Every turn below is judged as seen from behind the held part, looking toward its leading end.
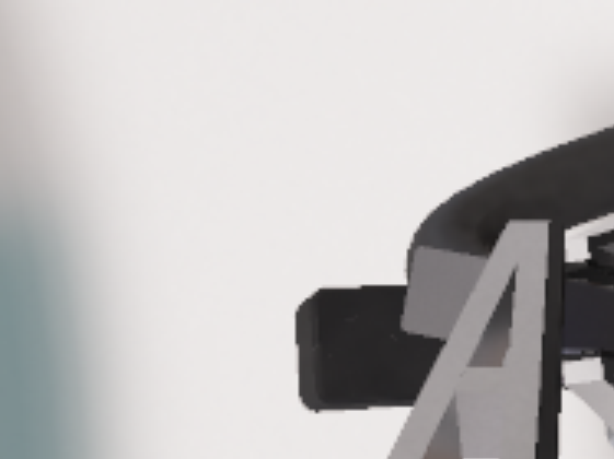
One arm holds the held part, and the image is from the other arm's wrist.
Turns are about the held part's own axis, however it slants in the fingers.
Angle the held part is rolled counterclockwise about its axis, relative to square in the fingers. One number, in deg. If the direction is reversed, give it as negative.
18.7
